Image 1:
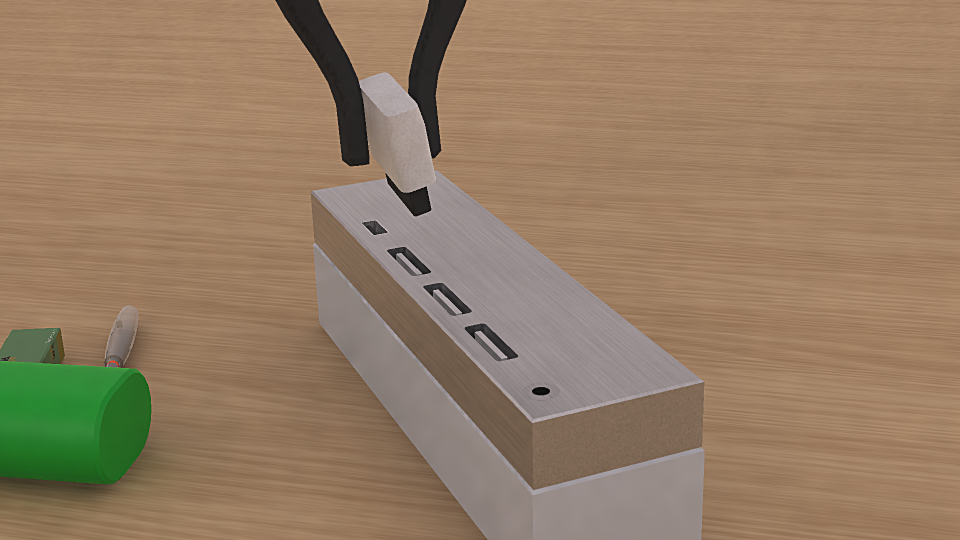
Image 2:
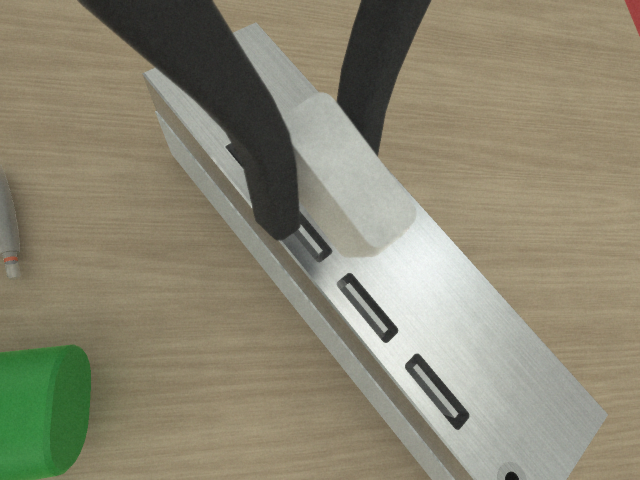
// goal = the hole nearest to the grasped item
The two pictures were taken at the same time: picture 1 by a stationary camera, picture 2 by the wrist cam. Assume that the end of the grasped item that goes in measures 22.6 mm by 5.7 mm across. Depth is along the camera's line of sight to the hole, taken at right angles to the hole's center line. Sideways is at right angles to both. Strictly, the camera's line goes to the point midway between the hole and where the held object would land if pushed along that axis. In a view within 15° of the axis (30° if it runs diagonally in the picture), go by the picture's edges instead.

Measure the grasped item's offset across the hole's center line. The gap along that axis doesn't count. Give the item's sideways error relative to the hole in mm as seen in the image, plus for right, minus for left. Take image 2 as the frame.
+1.8 mm
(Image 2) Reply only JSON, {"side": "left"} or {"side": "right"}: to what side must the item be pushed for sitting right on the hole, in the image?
{"side": "left"}
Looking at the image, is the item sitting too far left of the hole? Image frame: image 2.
No
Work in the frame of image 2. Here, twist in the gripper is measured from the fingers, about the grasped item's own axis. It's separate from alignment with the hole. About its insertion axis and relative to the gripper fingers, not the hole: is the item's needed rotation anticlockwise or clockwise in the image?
clockwise
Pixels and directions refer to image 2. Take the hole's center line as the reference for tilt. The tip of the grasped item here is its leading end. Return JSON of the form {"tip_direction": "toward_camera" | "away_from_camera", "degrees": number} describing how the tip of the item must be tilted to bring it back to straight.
{"tip_direction": "toward_camera", "degrees": 14.7}
